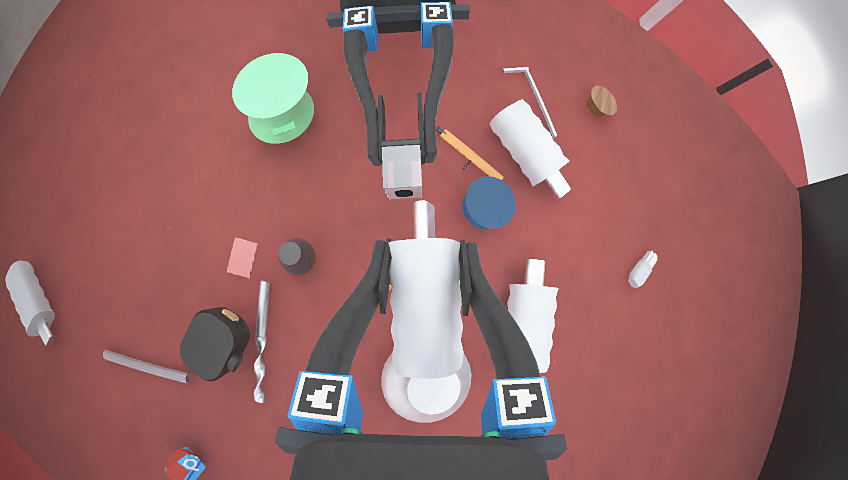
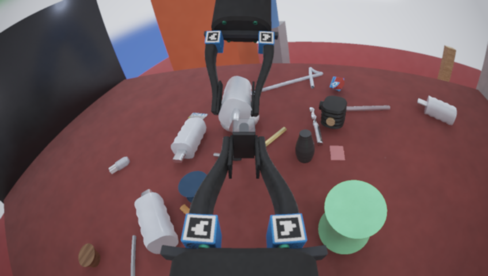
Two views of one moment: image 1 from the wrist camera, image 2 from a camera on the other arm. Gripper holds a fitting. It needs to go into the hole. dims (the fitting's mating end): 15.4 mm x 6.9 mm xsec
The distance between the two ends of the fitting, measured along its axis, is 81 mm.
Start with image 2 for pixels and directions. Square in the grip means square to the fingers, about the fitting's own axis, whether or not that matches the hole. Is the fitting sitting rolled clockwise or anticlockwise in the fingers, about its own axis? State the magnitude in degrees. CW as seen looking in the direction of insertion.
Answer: 21° anticlockwise
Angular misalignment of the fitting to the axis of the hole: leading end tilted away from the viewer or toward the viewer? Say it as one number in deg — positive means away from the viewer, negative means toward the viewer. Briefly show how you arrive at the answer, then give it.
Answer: Leading end at (233, 125)
50 mm back along its center line: (236, 99)
If it were straight, that would be at (235, 102)
The difference has a component of 2.6 px toward the viewer
At about 0.78 px/mm, that's 2.6 / 0.78 = 3.3 mm
Its back end leans asin(3.3 / 50) = 4° that way, so its leading end points away from the viewer
Answer: 4
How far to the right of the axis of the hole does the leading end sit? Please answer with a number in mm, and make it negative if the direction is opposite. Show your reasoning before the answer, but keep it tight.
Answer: Leading end at (233, 125), hole at (244, 130)
Gap along the axis ≈ 6.0 mm
Pushed straight in, it lands at (233, 129)
Its miss has a component of 10.6 px to the left
Scale that way ≈ 1.09 px/mm
Offset = 10.6 / 1.09 = 9.7 mm
Answer: -9.7
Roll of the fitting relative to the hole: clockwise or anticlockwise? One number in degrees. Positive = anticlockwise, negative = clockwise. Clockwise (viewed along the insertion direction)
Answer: 22
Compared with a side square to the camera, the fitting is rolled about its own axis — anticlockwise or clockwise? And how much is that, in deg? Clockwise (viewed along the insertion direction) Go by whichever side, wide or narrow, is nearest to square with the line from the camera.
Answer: 15° anticlockwise
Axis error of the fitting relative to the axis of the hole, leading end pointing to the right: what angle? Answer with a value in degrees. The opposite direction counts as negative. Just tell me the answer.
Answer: -1
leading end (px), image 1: (424, 204)
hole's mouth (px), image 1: (404, 193)
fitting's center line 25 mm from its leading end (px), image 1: (425, 254)
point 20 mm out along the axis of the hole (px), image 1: (405, 233)
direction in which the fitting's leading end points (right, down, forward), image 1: [-0.03, -0.99, 0.13]
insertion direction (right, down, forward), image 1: [-0.05, -1.00, 0.07]
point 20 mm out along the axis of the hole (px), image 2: (244, 119)
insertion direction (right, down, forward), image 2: [0.00, 0.60, -0.80]
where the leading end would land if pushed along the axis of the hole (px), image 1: (423, 192)
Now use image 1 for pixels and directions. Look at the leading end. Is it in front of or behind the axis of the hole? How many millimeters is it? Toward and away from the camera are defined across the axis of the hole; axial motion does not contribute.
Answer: 1.5 mm in front
